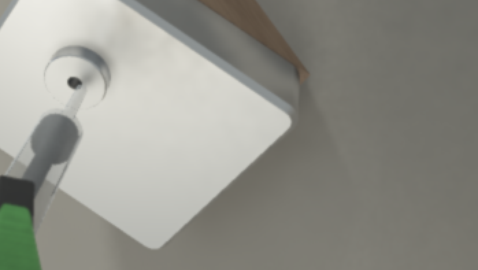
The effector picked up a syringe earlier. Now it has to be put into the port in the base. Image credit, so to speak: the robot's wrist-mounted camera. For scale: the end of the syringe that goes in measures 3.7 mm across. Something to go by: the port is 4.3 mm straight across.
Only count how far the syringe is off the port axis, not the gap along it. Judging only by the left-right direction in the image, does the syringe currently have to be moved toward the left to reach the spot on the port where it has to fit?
Yes

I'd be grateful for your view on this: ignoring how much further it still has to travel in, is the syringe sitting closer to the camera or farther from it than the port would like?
closer

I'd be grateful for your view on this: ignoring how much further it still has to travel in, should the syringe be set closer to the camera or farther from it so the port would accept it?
farther

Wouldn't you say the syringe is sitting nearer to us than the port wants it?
Yes

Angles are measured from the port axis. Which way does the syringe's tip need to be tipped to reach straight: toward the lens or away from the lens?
Toward the lens, by 9°.
